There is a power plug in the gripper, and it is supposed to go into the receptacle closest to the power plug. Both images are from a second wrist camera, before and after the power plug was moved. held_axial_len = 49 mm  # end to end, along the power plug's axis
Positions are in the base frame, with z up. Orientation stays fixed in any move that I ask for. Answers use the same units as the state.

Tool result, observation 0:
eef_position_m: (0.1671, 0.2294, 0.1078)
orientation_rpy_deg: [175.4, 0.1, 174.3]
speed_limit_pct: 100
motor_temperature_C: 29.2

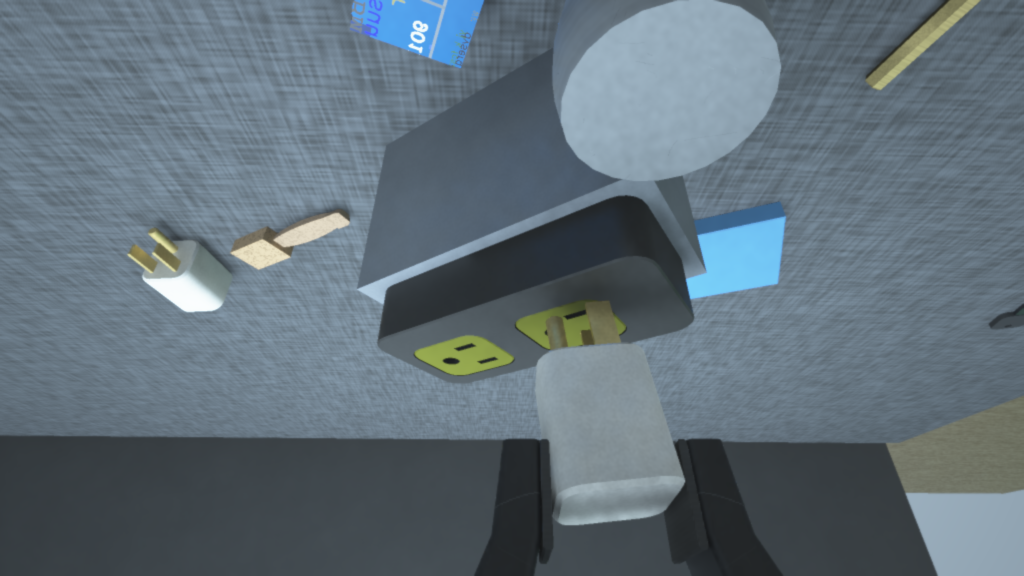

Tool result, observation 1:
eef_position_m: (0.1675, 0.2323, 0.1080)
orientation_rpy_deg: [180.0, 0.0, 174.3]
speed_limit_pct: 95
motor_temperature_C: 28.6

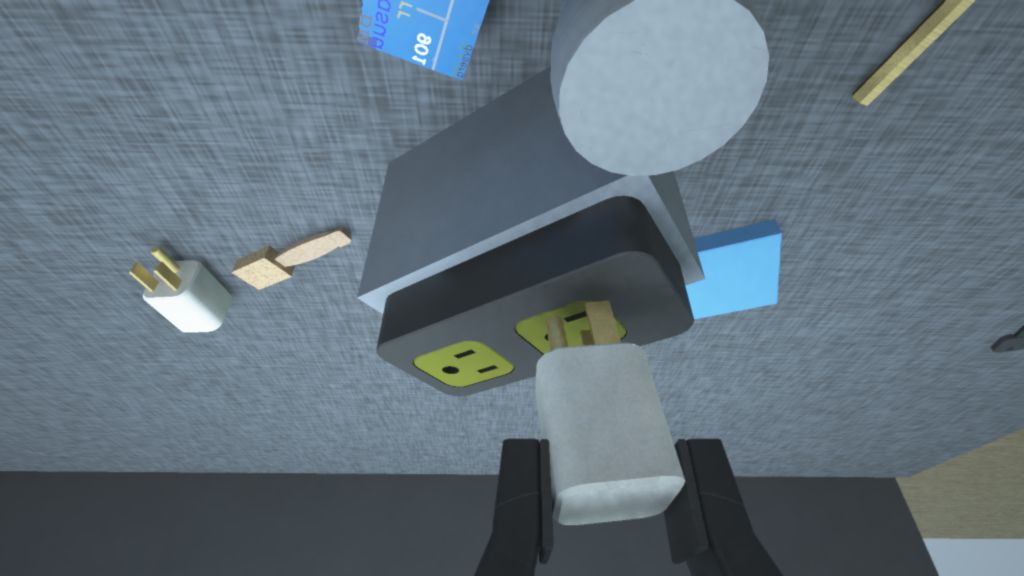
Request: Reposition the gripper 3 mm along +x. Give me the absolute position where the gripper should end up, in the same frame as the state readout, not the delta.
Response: (0.1705, 0.2323, 0.1080)

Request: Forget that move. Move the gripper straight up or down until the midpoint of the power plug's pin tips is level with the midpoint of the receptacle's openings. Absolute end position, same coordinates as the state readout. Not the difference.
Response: (0.1675, 0.2323, 0.1035)
